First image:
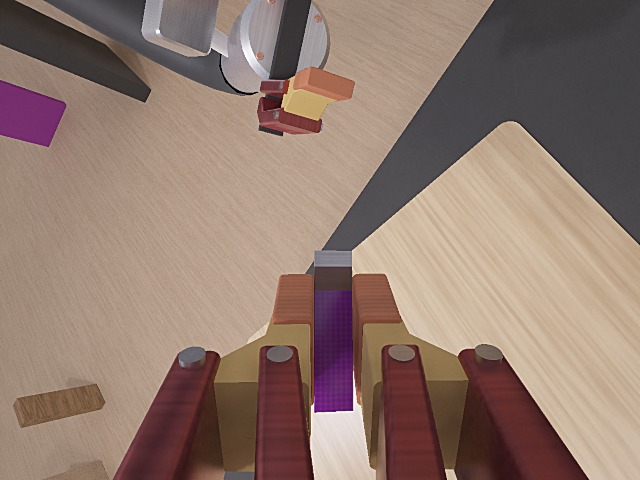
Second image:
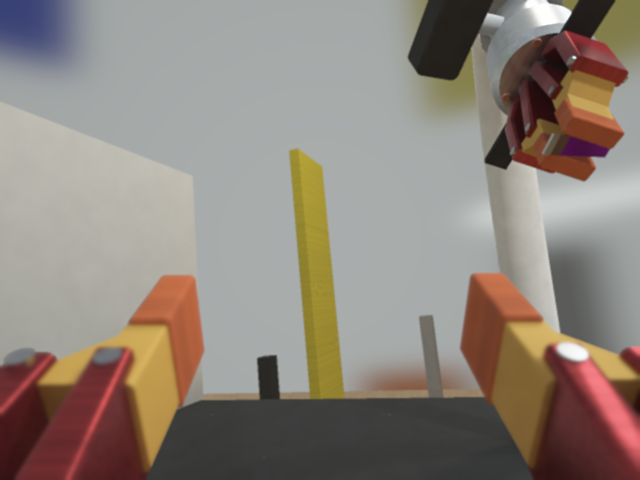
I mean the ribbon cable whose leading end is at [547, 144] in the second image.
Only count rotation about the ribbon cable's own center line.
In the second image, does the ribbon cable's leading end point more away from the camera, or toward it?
Toward

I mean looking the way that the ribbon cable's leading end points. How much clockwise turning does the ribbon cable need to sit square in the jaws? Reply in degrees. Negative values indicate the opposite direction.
-9

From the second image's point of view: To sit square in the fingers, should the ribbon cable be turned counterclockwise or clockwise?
Clockwise

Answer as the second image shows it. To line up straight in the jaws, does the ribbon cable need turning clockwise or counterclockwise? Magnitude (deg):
9° clockwise
